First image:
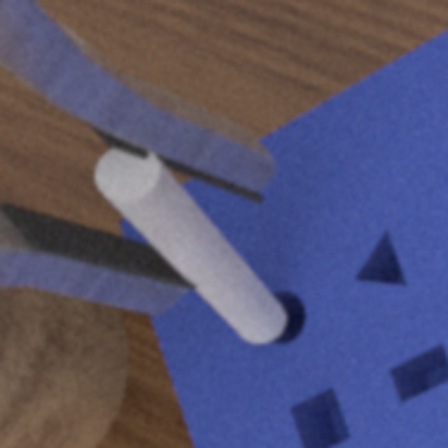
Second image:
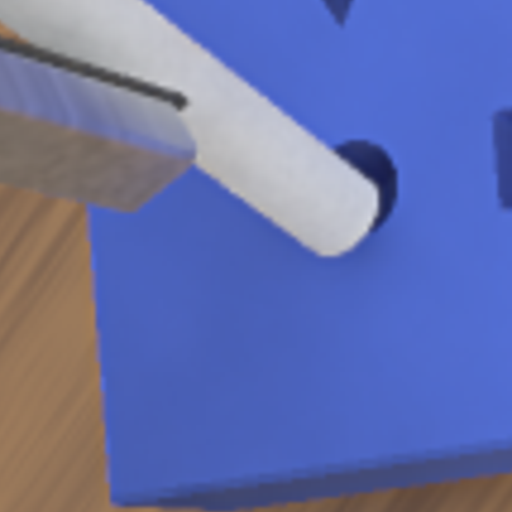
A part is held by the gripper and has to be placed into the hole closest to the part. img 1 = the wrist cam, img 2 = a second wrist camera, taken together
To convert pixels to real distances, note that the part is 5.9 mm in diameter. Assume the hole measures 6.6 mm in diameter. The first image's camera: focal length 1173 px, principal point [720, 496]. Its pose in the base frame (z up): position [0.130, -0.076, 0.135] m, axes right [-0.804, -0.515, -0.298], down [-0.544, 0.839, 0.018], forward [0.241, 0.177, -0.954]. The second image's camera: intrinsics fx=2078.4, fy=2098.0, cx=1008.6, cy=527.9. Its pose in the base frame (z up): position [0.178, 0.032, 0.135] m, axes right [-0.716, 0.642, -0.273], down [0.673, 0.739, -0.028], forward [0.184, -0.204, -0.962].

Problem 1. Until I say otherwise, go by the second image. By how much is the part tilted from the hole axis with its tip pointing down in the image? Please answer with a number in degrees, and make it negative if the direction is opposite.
17
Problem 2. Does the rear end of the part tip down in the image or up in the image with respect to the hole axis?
Up
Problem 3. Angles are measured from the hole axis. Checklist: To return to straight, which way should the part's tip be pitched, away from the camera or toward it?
The tip should be pitched 17° away from the camera.
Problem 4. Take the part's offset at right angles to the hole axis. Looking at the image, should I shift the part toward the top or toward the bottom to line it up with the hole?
Shift it toward the top of the image.
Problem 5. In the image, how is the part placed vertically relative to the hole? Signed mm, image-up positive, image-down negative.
-2.1 mm
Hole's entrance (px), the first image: [283, 317]
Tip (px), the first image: [261, 320]
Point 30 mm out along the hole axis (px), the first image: [82, 277]
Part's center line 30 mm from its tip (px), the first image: [151, 198]
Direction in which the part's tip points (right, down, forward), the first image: [-0.02, 0.25, 0.97]
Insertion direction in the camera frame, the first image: [0.30, -0.02, 0.95]
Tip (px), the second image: [342, 217]
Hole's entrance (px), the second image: [355, 188]
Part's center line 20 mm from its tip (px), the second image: [111, 40]
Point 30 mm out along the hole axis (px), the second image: [33, 83]
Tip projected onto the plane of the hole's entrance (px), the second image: [354, 220]
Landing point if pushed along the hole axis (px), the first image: [268, 322]
